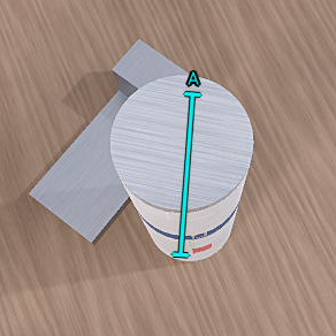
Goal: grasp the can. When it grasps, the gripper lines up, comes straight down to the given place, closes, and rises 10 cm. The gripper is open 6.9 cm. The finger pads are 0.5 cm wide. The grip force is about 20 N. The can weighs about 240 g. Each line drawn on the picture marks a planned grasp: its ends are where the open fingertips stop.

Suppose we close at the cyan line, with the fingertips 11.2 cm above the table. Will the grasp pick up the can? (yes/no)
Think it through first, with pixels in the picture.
Open fingertips: [180, 254] and [192, 94]
Way in: clear.
The fingers overlap it by 2.2 cm from their tips.
Width at the pads: 5.3 cm
Once gripped, the pads press on it head-on.
Weight: about 240 g
Center of mass: [187, 190], 0.3 cm horizontally from the middle of where it's gripped
The pads can hold that.
Answer: yes
